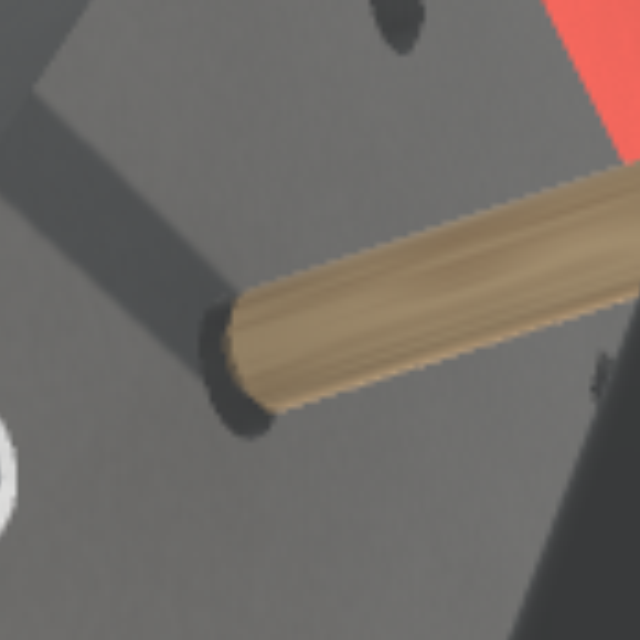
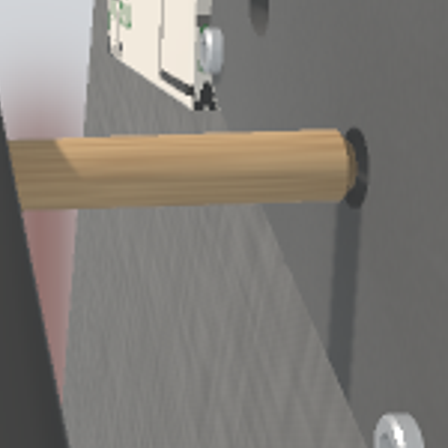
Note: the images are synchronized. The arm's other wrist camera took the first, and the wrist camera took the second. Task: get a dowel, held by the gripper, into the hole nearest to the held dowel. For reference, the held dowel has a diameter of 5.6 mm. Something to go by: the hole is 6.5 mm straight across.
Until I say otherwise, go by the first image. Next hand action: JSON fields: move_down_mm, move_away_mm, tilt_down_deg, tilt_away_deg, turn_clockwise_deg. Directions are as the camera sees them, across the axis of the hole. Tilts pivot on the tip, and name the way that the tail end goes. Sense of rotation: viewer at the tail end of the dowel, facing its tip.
{"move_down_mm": 0.4, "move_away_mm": -0.5, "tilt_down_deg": 2, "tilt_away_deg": 2, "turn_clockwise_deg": 0}
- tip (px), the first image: (247, 355)
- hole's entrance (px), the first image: (240, 366)
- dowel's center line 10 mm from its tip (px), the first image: (445, 291)
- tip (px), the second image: (348, 164)
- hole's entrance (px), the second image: (354, 168)
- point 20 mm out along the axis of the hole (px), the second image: (98, 165)
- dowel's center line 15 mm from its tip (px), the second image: (157, 171)
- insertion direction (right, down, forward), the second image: [1.00, 0.01, 0.02]
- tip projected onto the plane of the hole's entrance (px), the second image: (351, 164)
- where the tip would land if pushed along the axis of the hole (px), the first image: (243, 356)
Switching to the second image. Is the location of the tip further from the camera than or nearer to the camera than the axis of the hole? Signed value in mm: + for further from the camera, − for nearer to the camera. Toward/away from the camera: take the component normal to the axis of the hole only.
0.6
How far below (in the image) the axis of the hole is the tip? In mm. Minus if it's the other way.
-0.2
